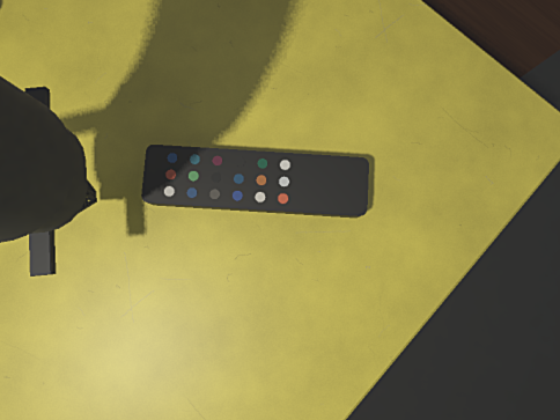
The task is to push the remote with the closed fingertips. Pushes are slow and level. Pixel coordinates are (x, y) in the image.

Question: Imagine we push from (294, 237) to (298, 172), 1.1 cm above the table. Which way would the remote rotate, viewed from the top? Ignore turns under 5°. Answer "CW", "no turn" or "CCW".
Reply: CCW

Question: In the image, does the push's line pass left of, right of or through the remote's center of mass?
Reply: Right of it

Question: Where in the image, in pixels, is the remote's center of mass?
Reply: (256, 181)

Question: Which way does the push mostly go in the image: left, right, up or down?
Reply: up
